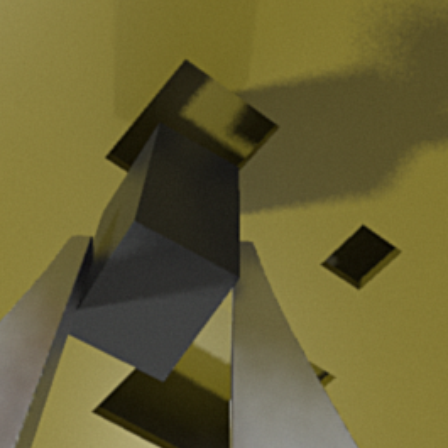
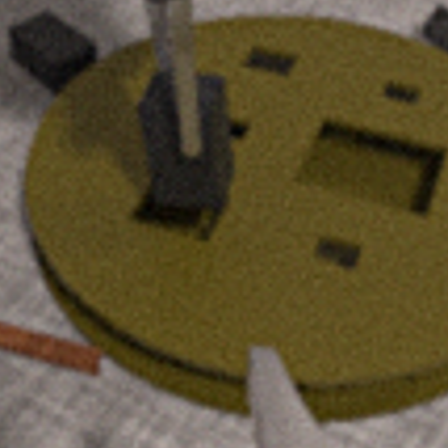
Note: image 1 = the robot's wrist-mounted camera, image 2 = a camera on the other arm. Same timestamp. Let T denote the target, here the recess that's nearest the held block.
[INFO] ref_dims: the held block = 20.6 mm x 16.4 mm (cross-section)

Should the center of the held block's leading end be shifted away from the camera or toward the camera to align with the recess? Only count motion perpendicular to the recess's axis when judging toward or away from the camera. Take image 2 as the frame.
Away
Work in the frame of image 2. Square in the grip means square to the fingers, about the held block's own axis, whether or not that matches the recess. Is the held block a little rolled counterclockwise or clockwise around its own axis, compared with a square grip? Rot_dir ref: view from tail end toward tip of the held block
Clockwise
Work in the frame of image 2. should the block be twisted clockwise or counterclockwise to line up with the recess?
clockwise
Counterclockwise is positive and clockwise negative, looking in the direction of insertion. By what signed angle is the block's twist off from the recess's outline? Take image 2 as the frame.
+6.0°
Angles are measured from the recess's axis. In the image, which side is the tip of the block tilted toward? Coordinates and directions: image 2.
Right
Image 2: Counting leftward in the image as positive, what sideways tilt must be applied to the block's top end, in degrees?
-6.5°
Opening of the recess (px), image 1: x=191, y=142
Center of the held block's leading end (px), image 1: x=170, y=189
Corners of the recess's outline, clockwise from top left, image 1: x=185, y=58, x=280, y=126, x=196, y=217, x=104, y=157
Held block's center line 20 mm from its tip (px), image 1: x=160, y=245
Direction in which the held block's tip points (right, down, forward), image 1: [-0.01, -0.38, 0.92]
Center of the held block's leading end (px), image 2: x=195, y=187
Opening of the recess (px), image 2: x=179, y=207
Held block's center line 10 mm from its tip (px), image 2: x=192, y=162
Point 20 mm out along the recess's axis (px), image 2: x=179, y=157
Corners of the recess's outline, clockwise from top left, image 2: x=155, y=175, x=232, y=196, x=206, y=242, x=126, y=219
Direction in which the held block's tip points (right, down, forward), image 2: [0.11, 0.70, 0.70]
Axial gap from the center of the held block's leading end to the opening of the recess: 10.0 mm
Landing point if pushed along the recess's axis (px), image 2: x=195, y=211
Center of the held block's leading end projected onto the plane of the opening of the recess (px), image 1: x=175, y=161
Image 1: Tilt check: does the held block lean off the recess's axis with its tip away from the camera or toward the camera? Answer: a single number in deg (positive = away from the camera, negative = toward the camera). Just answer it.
+6.6
